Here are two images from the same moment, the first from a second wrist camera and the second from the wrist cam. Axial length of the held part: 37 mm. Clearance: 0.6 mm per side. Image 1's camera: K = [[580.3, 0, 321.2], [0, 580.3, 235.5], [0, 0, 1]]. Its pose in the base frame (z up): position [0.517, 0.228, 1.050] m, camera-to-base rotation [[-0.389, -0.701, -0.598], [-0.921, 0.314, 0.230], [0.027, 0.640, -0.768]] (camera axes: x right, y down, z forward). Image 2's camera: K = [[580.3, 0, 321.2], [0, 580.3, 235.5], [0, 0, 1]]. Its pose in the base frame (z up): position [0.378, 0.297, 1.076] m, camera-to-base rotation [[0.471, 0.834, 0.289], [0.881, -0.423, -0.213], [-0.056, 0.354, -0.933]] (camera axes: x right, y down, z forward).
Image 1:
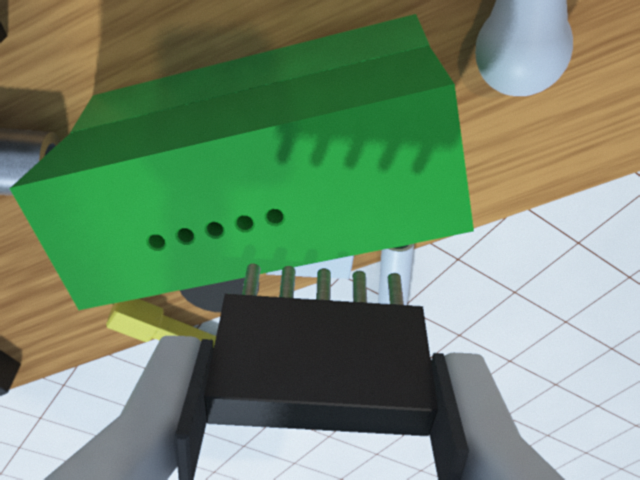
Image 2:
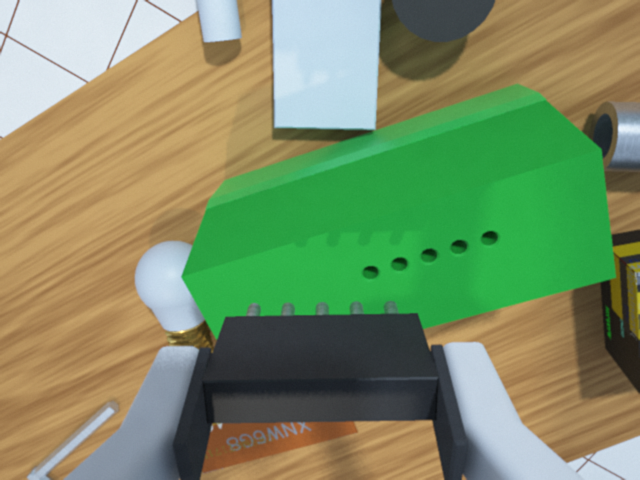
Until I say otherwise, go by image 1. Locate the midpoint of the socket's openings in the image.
[214, 229]
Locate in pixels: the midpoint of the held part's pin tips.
[324, 272]
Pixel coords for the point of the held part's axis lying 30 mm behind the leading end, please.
[320, 385]
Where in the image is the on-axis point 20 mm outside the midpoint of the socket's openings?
[199, 273]
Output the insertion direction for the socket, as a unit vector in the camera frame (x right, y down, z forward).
[0.01, -0.50, 0.86]
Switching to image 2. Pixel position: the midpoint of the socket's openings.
[429, 256]
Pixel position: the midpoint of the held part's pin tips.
[322, 307]
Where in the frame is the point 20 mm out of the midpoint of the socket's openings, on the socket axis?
[443, 302]
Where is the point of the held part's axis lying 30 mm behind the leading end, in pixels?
[321, 379]
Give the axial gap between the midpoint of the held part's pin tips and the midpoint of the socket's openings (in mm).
18.8 mm
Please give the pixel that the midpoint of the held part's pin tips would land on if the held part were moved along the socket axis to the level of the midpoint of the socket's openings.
[322, 264]
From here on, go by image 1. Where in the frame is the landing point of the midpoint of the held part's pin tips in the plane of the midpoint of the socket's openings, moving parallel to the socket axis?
[324, 231]
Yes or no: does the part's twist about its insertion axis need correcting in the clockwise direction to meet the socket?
No
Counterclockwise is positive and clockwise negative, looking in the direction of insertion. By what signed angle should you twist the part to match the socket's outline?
+17.9°
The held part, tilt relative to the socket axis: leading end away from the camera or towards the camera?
Towards
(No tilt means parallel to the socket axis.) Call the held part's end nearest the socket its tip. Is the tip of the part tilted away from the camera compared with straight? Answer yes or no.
no
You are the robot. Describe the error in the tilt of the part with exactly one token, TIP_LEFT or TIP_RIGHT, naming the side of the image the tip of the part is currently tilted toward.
TIP_LEFT
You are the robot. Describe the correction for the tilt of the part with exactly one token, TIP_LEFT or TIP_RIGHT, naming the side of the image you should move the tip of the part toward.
TIP_RIGHT
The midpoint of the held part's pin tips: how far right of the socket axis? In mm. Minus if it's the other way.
27.6
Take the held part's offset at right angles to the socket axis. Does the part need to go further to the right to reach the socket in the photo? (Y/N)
N
